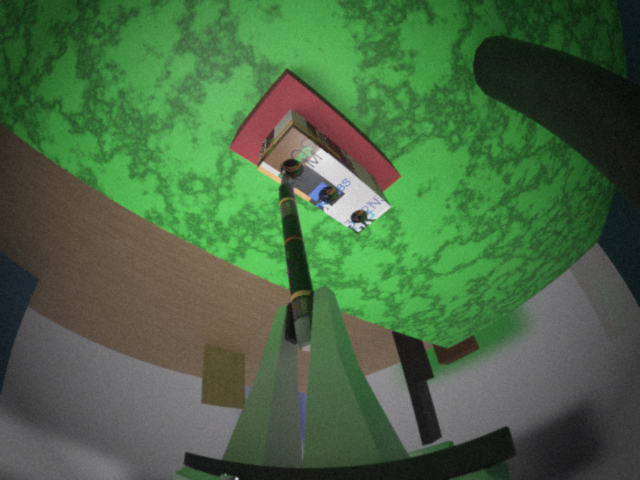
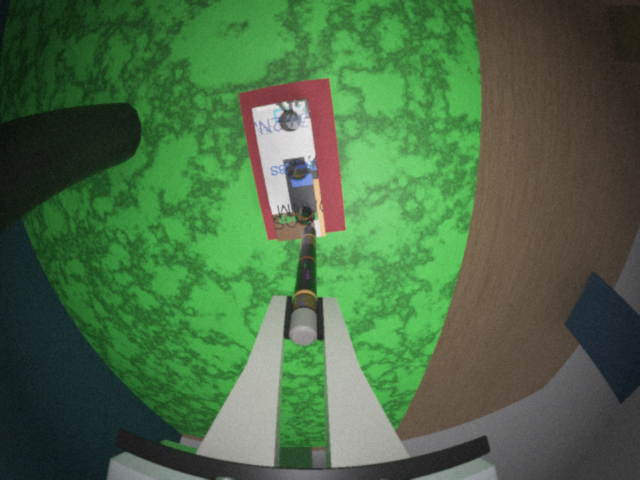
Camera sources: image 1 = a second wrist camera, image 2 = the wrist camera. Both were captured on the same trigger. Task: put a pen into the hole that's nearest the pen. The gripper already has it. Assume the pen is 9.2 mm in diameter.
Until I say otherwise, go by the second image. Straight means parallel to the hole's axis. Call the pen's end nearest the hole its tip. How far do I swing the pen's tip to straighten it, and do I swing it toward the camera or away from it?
4°, toward the camera
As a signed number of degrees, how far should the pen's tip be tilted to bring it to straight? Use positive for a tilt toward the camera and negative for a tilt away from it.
+4°
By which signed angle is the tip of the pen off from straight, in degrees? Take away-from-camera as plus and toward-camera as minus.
+4°
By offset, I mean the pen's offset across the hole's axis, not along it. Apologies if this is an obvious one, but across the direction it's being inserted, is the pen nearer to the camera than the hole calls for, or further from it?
further
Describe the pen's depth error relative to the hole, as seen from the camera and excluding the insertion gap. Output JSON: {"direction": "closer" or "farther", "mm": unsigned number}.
{"direction": "farther", "mm": 3.2}
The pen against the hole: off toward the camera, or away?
away
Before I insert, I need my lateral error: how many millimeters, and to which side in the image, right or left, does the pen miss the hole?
4.1 mm, right
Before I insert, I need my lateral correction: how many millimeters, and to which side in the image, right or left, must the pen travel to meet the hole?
4.1 mm, left
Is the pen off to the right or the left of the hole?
It's off to the right.
